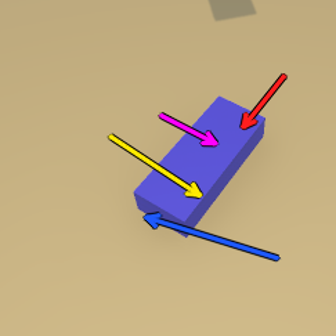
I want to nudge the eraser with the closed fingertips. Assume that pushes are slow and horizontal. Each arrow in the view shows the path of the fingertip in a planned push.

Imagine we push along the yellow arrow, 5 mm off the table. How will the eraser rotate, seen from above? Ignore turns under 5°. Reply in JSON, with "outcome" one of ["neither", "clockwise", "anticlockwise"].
{"outcome": "anticlockwise"}
